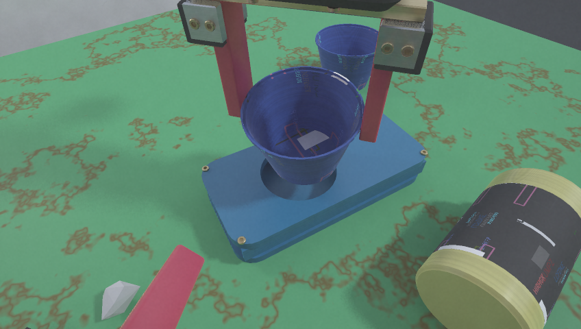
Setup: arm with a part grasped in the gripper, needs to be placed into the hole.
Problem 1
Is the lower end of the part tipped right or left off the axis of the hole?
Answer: right
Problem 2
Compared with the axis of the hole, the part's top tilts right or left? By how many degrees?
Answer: 3° left
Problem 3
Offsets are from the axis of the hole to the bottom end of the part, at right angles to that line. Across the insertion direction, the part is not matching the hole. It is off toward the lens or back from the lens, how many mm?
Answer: Back from the lens, 2 mm.
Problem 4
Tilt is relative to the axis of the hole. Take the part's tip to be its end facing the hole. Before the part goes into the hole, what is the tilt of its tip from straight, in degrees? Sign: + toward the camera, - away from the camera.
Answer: -10°
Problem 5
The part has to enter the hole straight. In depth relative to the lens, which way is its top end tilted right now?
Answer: Toward the lens
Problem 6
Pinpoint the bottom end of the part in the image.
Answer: (304, 155)
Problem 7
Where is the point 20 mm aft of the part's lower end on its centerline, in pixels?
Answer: (303, 138)
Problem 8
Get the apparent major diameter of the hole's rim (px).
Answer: 76
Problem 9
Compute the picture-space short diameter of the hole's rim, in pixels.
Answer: 57
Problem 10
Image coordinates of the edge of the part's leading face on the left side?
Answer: (271, 156)
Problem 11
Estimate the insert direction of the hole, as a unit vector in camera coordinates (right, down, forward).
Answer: [0.01, 0.67, 0.74]
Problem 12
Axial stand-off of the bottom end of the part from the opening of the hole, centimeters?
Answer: 1.3 cm
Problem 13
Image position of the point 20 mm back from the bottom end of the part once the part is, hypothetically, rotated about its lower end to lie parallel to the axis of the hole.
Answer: (305, 134)
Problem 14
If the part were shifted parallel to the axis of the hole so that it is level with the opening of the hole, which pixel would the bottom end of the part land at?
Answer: (304, 167)
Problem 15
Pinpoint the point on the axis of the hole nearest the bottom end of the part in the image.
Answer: (298, 157)
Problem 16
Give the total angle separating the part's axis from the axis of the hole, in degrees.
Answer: 10
